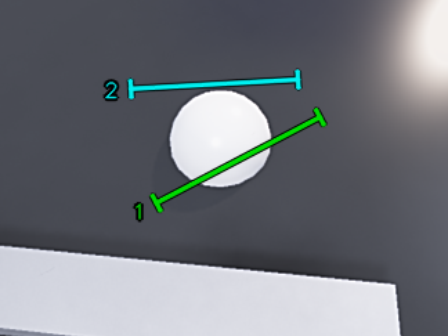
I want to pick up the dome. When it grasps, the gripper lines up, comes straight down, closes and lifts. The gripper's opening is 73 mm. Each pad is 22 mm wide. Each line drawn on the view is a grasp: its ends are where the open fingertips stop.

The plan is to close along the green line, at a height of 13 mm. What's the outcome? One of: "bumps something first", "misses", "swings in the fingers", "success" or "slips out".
slips out
